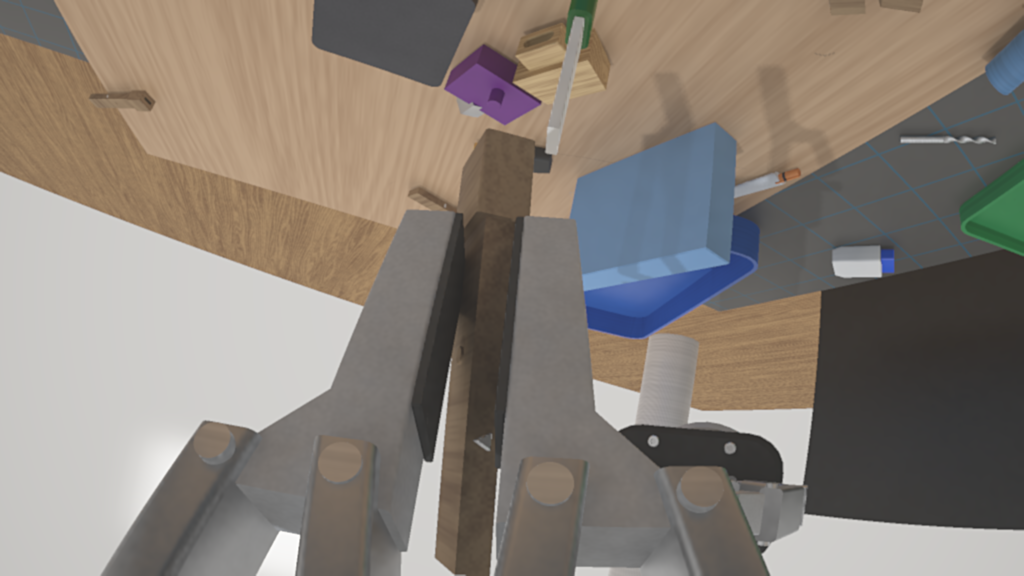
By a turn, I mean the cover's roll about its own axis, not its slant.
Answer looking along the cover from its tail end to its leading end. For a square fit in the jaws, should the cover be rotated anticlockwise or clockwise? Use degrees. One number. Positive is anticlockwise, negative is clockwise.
21

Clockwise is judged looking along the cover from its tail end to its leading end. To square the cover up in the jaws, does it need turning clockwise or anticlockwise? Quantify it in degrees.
Anticlockwise, 21°

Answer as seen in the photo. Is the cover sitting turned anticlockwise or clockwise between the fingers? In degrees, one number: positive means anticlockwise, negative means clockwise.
-21

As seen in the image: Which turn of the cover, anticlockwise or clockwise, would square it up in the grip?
Anticlockwise
